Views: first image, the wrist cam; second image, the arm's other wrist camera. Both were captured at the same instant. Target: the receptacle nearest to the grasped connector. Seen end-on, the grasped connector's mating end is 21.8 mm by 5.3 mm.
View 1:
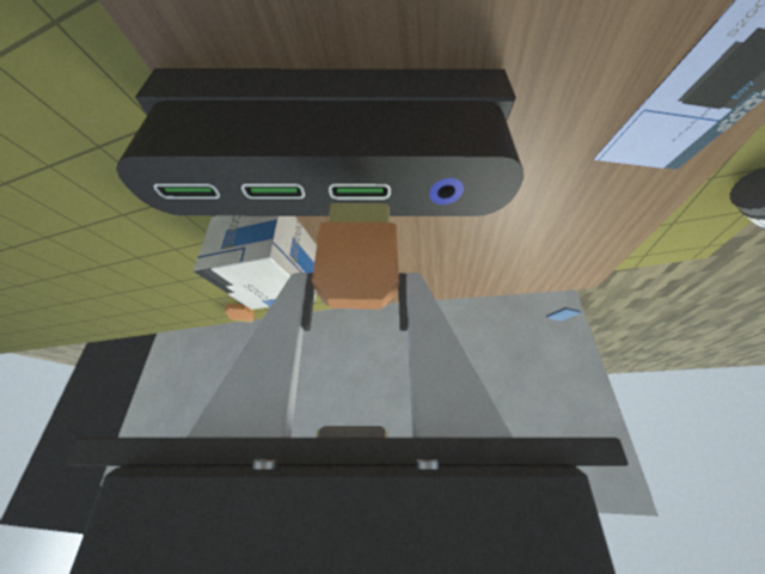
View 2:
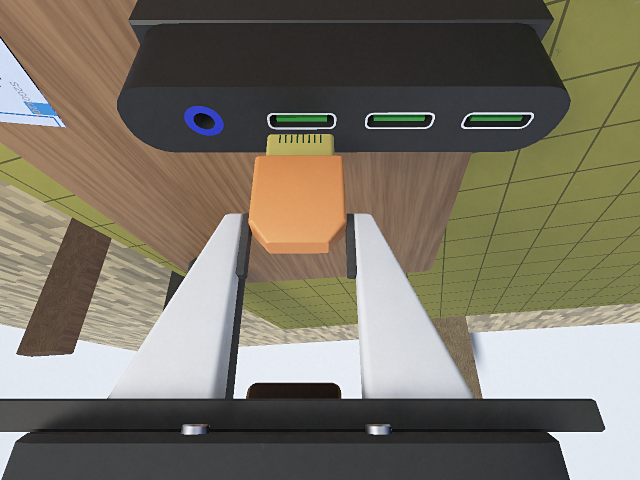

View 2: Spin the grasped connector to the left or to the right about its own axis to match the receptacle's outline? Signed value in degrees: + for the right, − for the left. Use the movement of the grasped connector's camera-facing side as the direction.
0
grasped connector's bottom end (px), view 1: (359, 208)
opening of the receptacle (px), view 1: (359, 191)
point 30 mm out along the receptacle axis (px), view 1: (357, 254)
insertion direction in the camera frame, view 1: [0.00, -0.89, 0.46]
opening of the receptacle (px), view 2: (301, 121)
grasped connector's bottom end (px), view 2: (300, 139)
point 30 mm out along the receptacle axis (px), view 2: (299, 192)
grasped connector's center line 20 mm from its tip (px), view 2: (299, 188)
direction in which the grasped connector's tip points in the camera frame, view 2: [-0.01, -0.89, 0.46]
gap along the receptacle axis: 9 mm
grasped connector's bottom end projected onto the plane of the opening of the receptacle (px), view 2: (301, 121)
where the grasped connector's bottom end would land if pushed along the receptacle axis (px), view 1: (360, 191)
